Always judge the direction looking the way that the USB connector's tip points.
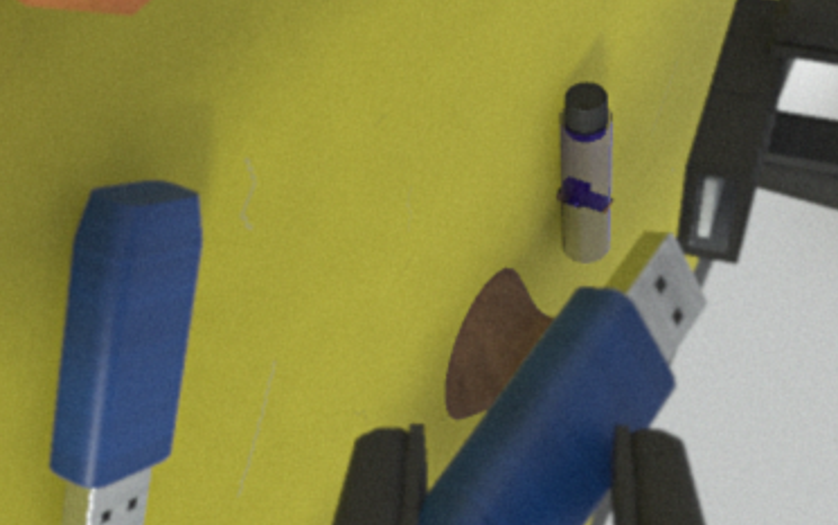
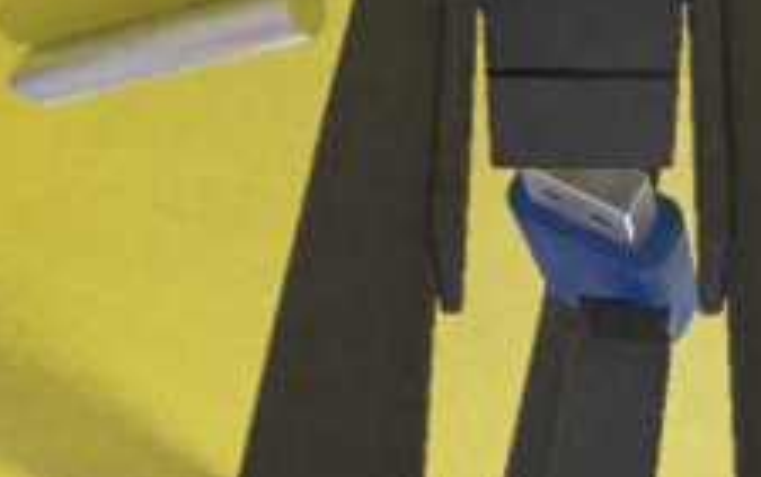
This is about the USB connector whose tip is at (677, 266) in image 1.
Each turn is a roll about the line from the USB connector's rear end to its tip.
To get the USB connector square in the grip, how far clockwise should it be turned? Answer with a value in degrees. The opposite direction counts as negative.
32.6
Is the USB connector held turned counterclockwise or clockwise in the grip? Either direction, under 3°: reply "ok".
counterclockwise
